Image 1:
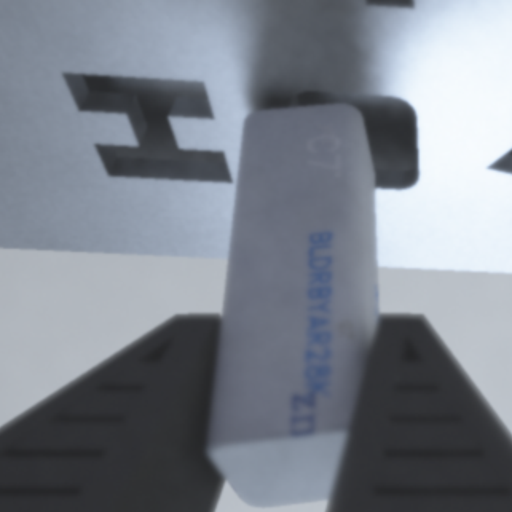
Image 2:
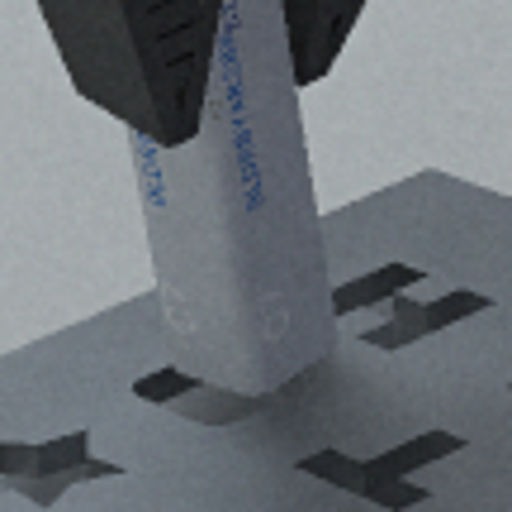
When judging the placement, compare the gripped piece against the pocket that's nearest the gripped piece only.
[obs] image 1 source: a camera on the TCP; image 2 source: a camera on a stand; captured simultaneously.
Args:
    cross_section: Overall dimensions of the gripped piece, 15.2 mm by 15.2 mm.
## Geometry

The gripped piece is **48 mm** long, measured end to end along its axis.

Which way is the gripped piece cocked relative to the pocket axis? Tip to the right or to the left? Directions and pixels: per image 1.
Left

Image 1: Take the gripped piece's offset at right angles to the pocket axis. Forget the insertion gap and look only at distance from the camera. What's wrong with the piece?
Too far from the camera.

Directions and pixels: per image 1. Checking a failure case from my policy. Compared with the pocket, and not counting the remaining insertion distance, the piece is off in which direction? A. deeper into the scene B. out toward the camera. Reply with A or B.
A

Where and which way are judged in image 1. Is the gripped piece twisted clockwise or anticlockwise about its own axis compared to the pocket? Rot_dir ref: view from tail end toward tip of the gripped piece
Anticlockwise

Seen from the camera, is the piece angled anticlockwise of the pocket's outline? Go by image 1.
Yes
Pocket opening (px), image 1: (358, 143)
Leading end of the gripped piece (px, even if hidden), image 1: (312, 150)
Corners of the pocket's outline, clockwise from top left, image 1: (286, 89), (417, 97), (420, 191), (305, 185)
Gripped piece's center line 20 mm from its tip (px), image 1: (308, 261)
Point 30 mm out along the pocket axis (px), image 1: (326, 317)
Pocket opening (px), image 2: (221, 384)
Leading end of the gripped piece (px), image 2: (256, 355)
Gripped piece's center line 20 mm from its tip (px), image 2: (228, 202)
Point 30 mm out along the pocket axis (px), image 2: (204, 138)
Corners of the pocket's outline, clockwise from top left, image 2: (119, 387), (226, 339), (324, 380), (216, 431)
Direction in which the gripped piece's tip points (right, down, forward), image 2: [0.17, 0.81, 0.56]
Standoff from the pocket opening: 1.2 mm
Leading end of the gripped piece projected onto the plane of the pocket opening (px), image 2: (257, 364)
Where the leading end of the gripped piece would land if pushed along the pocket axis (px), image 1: (313, 144)

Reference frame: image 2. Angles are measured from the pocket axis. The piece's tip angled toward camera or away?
away

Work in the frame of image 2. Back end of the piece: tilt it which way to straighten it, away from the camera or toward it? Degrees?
Away from the camera, 5°
